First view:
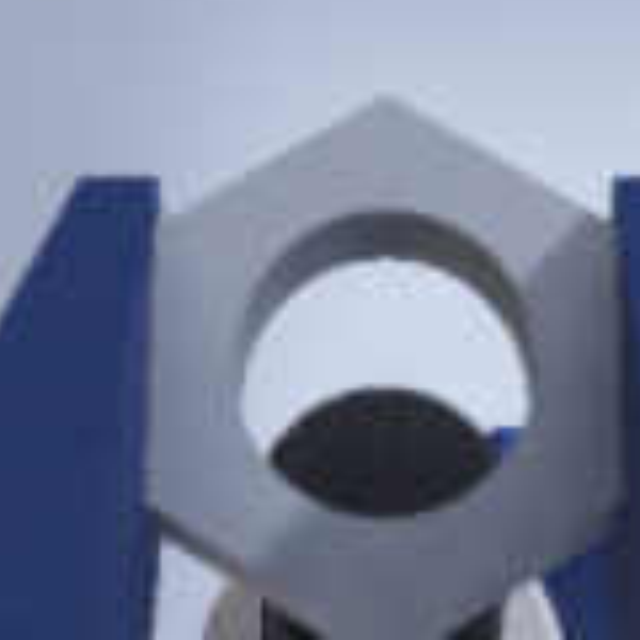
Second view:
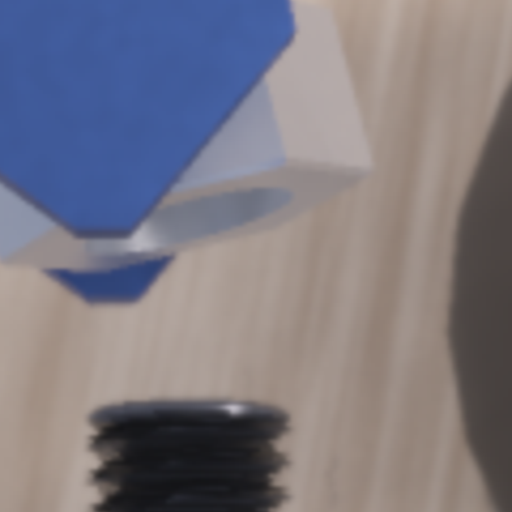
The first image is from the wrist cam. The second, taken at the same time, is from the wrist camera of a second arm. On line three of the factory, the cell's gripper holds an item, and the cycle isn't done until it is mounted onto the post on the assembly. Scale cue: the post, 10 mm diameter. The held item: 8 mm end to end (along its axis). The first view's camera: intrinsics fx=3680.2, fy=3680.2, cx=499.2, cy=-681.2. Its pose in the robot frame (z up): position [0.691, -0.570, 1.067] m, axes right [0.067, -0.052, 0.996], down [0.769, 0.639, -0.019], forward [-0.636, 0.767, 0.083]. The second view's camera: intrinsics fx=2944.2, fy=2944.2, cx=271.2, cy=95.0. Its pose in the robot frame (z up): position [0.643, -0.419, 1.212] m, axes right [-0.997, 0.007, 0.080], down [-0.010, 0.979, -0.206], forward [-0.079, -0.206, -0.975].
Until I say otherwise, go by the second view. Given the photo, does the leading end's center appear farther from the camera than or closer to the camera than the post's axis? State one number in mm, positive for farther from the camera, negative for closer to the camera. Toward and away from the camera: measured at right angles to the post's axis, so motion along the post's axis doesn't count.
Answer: 0
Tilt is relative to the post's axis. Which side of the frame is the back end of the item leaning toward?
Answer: Left
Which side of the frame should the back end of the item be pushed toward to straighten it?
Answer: Right
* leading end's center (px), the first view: [384, 403]
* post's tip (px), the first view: [383, 502]
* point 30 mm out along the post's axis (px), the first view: [388, 134]
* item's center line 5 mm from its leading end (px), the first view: [384, 379]
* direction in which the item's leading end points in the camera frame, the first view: [-0.03, 0.44, 0.90]
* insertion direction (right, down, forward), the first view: [-0.03, 0.64, 0.77]
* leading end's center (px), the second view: [188, 221]
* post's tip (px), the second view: [188, 411]
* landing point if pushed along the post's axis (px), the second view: [189, 411]
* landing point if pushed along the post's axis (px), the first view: [383, 501]
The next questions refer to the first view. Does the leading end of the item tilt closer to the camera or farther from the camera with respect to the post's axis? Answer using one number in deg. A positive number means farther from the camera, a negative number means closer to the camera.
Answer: 14
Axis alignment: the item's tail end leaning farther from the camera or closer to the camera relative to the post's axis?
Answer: closer
